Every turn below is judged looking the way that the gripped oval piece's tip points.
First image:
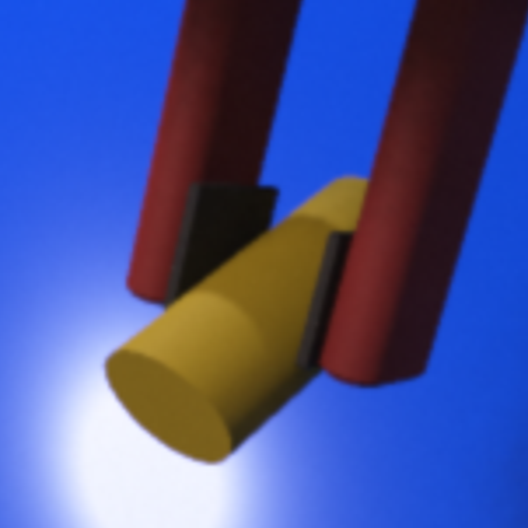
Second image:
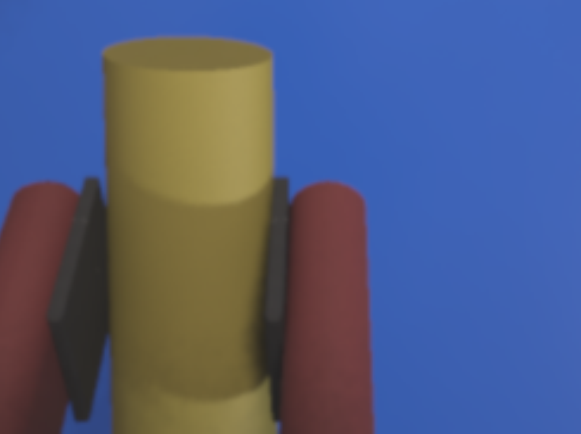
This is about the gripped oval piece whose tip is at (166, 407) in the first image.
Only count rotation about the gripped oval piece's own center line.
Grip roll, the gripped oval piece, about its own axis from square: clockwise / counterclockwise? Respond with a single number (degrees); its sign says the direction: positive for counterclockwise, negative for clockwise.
15
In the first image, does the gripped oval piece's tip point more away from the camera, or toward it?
Toward
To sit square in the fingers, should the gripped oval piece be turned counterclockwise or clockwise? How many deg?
Clockwise, 15°
